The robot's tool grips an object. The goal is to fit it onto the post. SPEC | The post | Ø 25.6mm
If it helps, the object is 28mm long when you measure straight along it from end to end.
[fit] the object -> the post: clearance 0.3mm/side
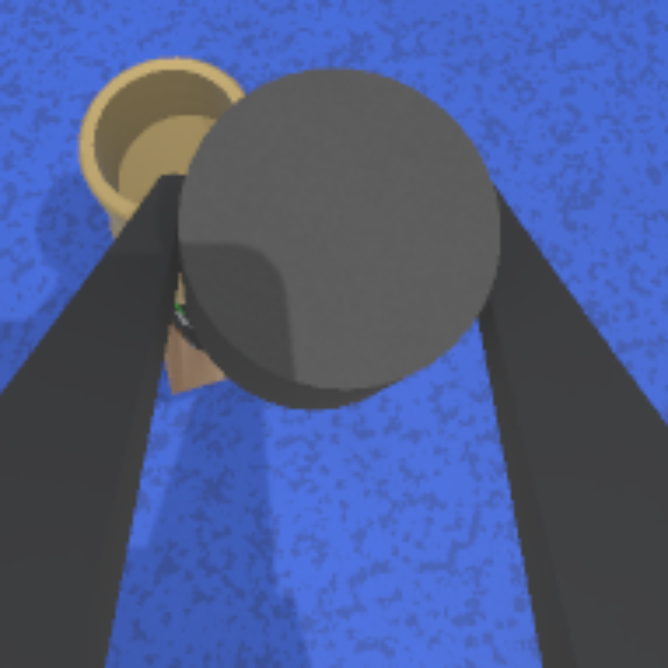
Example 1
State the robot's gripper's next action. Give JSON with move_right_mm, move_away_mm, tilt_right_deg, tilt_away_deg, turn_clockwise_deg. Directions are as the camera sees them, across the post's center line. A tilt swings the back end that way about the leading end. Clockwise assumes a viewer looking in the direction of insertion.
{"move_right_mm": -12.2, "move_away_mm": 28.5, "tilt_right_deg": -6, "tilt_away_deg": 5, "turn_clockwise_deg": 0}
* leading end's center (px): (312, 274)
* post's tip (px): (167, 136)
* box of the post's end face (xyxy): [81, 58, 253, 220]
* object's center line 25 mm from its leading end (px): (337, 226)
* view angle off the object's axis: 12 degrees
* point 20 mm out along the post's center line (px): (142, 79)
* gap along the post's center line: 13 mm
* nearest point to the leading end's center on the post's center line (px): (151, 100)
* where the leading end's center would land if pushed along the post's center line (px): (315, 298)
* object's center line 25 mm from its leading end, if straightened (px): (304, 214)
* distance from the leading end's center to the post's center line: 31 mm
